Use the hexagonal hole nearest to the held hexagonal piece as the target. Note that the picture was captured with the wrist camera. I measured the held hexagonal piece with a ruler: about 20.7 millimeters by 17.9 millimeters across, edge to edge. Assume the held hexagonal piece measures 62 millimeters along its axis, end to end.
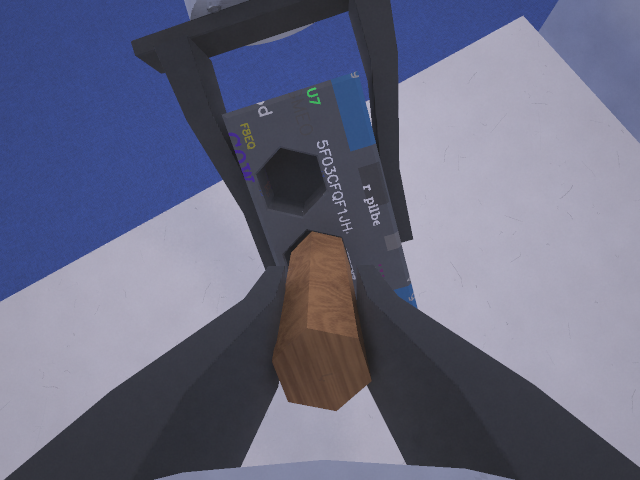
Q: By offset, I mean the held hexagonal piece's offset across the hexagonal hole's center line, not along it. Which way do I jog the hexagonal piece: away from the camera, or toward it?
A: away
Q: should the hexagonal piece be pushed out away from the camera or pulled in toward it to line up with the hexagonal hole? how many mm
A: pushed out away from the camera, 2.3 mm
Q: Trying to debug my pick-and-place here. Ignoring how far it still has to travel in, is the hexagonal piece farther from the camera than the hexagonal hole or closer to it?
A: Closer
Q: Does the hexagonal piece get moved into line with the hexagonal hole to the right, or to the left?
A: left
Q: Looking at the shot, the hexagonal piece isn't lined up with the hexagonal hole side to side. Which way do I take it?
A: Left
